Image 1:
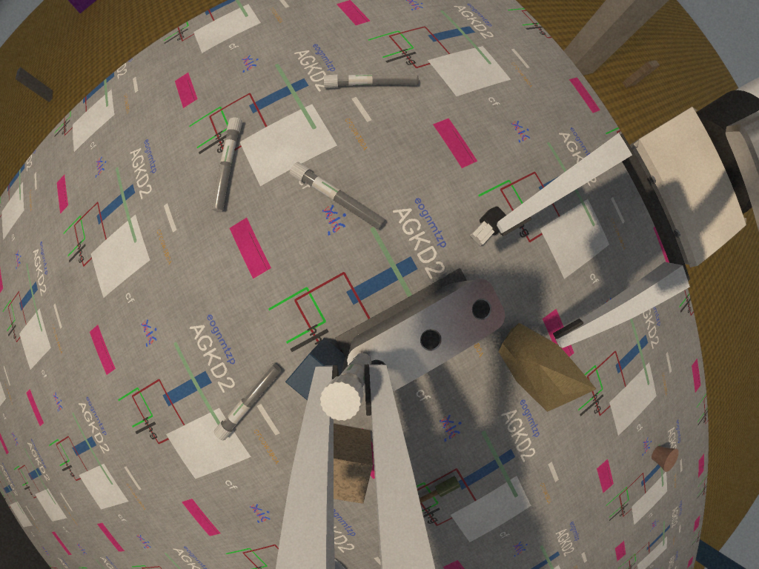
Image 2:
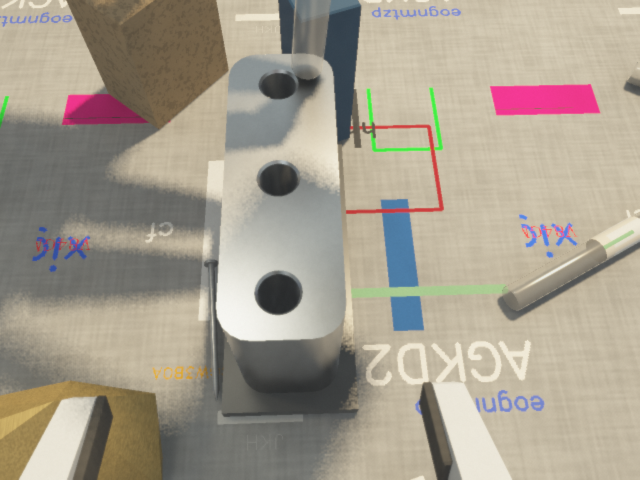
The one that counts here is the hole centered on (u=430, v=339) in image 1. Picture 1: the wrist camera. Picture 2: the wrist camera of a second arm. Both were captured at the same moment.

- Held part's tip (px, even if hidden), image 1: (362, 361)
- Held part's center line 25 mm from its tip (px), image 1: (358, 369)
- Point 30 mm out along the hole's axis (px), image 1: (444, 348)
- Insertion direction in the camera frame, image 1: [-0.06, 0.04, 1.00]
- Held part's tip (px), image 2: (306, 69)
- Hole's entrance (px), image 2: (278, 177)
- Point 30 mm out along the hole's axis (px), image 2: (271, 106)
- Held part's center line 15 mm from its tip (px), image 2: (310, 29)
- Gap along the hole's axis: 2 mm
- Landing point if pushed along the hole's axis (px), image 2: (306, 74)
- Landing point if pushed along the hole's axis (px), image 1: (362, 360)
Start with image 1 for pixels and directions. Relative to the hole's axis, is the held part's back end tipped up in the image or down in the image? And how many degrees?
3° up
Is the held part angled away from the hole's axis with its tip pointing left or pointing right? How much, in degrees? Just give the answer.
5° right
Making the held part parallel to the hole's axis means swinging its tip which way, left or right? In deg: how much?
5° left
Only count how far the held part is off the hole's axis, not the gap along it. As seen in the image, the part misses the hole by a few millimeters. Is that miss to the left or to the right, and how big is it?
To the left, 38 mm
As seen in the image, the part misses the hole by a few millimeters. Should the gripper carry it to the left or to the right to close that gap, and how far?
To the right, 38 mm
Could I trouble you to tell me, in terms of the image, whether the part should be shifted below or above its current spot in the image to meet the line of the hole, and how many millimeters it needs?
Above, 11 mm
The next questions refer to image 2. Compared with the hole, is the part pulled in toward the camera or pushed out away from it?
Pushed out
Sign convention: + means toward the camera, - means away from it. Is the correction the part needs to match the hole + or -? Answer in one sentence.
The correction is +.
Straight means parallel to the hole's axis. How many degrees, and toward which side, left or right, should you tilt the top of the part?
5 degrees, left
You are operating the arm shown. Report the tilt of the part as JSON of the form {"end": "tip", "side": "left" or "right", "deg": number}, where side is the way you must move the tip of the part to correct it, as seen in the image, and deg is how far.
{"end": "tip", "side": "right", "deg": 5}
